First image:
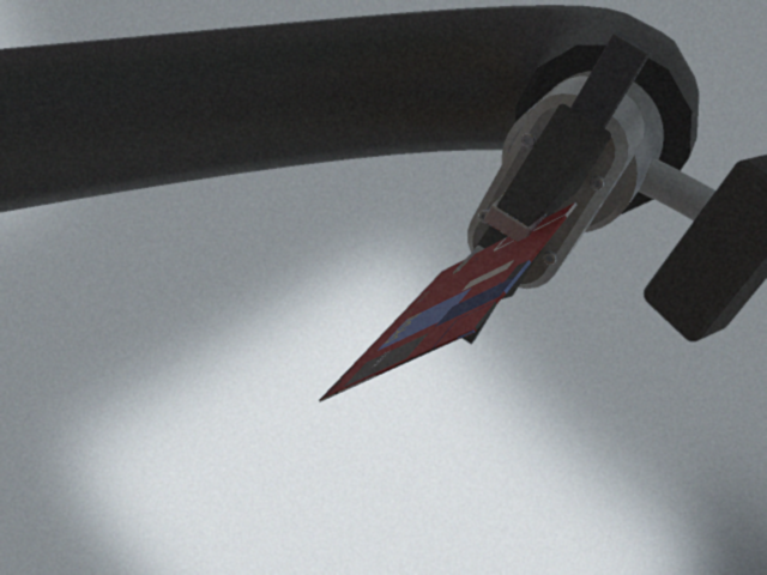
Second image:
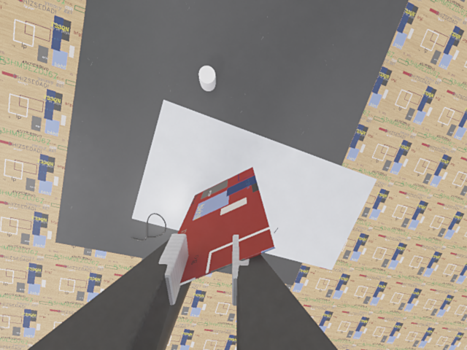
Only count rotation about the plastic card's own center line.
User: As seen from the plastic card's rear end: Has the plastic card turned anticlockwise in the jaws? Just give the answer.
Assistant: yes

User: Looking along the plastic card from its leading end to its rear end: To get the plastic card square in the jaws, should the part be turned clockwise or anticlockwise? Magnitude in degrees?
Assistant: anticlockwise, 28°

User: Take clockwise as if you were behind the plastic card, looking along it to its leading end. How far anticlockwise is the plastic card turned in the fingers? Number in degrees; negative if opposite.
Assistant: 28

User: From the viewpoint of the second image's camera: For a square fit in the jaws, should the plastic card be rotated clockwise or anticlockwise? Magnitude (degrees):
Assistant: clockwise, 28°
